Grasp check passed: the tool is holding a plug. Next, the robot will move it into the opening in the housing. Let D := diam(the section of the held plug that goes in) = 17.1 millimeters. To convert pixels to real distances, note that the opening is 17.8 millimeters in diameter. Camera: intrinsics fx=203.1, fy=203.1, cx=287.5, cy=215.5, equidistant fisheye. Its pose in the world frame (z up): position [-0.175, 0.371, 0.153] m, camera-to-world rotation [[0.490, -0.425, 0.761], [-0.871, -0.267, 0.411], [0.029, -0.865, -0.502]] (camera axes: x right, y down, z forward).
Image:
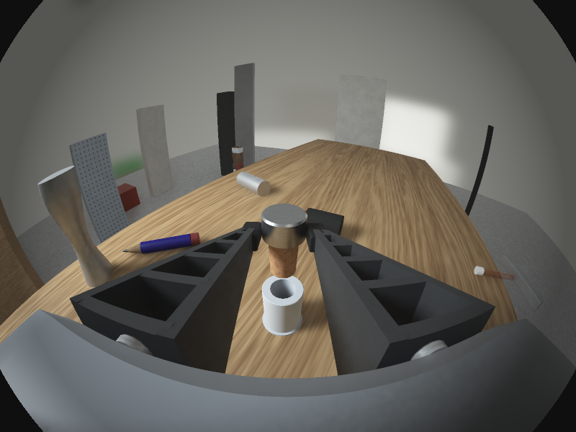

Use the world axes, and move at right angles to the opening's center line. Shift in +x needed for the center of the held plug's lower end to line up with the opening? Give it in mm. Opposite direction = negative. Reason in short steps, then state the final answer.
Move right ≈ 0.1 mm, along [0.49, -0.87, 0.00]
Move away from the camera ≈ 0.2 mm, along [0.87, 0.49, 0.00]
x: 0.1 × 0.49 + 0.2 × 0.87 = 0.2 mm
Answer: 0.2
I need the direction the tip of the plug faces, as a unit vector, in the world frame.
[0.00, 0.00, -1.00]
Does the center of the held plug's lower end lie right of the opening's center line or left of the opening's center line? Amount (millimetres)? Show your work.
Tip at [283, 269], opening at [282, 288]
Gap along the axis ≈ 19.6 mm
Pushed straight in, it lands at [282, 288]
Its miss has a component of 0.2 px left
Scale that way ≈ 1.45 px/mm
Offset = 0.2 / 1.45 = 0.1 mm
Answer: left, 0.1 mm
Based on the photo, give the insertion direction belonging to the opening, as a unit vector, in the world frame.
[0.00, 0.00, -1.00]
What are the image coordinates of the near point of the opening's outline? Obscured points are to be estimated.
[282, 298]
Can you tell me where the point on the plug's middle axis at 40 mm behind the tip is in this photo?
[284, 213]
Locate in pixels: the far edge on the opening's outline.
[283, 279]
